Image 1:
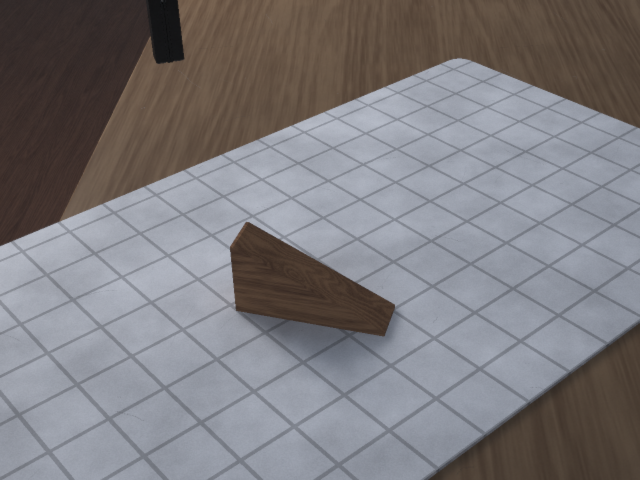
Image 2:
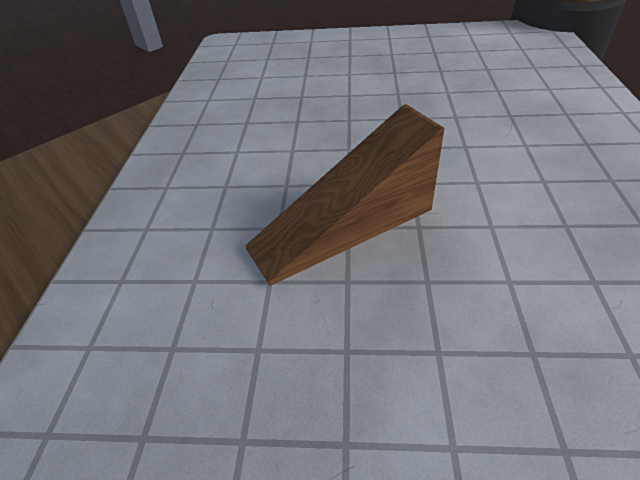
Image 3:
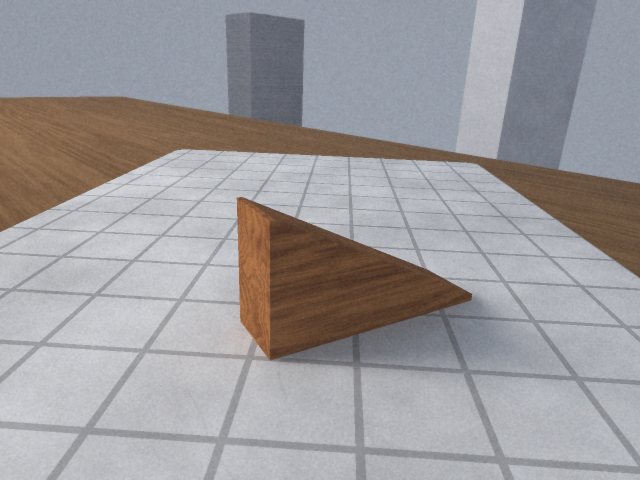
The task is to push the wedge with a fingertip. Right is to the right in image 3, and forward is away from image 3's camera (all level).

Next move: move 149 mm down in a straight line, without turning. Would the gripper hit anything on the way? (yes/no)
yes
